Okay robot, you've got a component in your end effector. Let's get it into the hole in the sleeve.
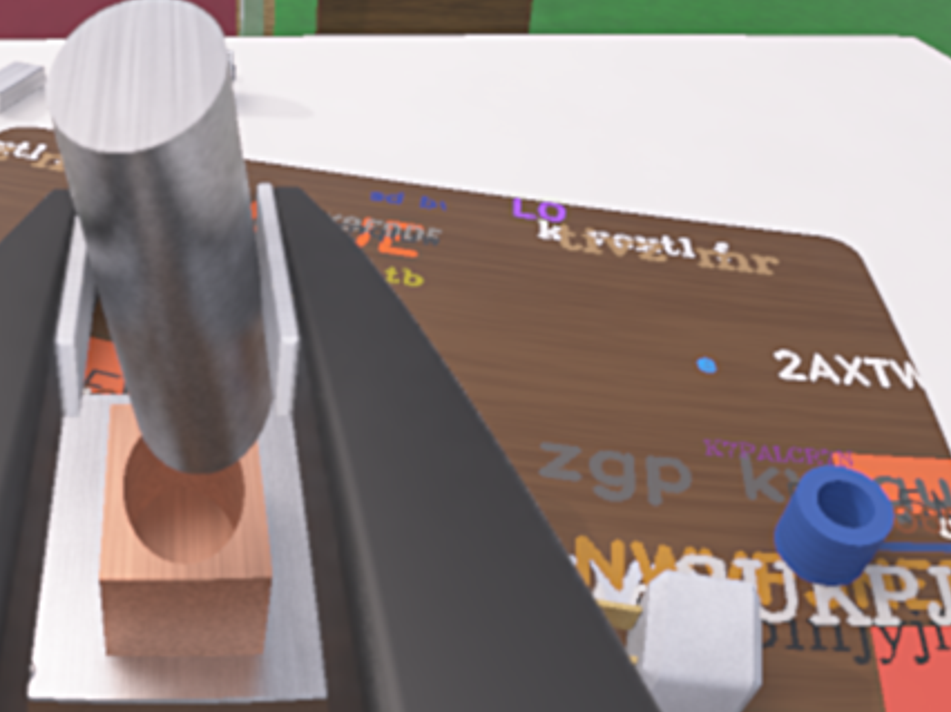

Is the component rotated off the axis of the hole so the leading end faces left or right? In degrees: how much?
9° right
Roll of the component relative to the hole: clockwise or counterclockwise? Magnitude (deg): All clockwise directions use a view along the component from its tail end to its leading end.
1° clockwise
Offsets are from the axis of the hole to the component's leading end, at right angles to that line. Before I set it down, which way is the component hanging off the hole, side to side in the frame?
Right
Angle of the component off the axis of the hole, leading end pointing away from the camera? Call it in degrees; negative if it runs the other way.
7
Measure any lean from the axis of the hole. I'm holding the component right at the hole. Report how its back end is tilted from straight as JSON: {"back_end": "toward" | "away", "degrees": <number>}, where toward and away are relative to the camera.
{"back_end": "toward", "degrees": 7}
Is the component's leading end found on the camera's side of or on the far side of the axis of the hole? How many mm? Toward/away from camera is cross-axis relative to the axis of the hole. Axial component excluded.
9.8 mm to the camera's side
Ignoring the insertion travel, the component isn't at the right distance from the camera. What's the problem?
It's too close to the camera.
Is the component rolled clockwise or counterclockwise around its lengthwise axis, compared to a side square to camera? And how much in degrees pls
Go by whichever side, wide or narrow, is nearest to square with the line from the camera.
7° clockwise
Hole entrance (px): [183, 483]
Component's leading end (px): [202, 376]
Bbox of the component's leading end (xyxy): [131, 293, 274, 474]
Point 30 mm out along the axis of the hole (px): [184, 349]
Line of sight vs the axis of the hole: 43°
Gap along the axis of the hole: 32.9 mm
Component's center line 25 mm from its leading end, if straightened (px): [204, 225]
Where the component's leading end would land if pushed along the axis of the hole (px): [198, 526]
